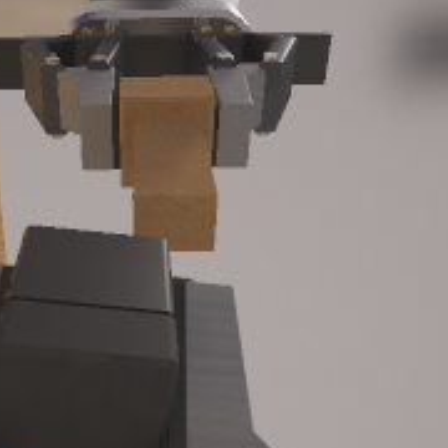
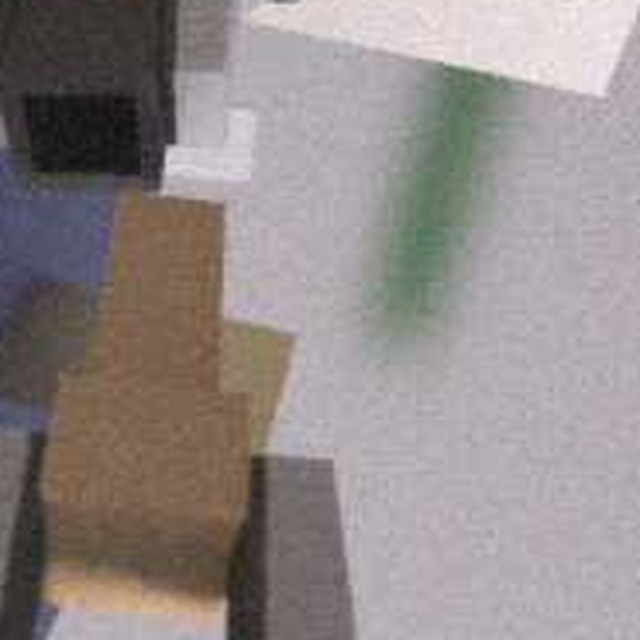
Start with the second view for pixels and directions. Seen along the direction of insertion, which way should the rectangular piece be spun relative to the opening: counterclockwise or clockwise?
It should be spun counterclockwise.
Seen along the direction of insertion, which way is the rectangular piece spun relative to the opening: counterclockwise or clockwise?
It's spun clockwise.
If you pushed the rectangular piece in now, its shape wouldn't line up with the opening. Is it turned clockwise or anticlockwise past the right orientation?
It's turned clockwise past it.
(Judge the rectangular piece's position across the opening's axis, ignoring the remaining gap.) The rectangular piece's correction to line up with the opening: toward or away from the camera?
Toward
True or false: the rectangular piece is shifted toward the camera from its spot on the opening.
False
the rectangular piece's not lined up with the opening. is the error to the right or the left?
to the right
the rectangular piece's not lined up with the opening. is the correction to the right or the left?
to the left
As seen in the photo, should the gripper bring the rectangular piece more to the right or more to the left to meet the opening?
It should bring it more to the left.
